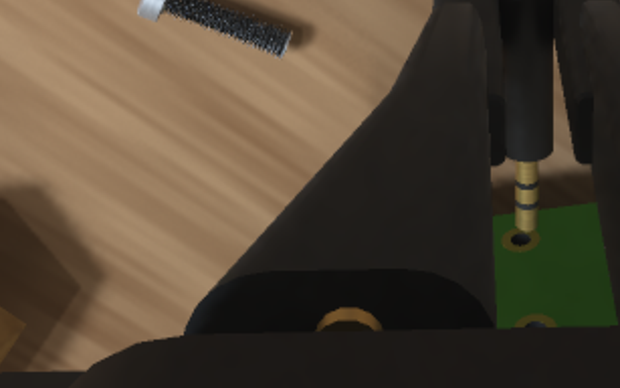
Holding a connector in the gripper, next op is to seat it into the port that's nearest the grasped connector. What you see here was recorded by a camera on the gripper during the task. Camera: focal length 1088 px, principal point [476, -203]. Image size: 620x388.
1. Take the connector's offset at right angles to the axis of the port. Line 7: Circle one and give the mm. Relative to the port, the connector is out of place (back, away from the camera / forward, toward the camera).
Back, away from the camera, 2.9 mm

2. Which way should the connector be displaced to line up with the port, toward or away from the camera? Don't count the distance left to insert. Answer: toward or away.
toward

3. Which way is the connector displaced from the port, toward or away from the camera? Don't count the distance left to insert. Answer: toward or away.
away

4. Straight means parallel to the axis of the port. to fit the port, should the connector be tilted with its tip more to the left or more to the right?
right

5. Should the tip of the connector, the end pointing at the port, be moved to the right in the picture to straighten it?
Yes

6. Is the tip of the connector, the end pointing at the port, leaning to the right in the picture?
No
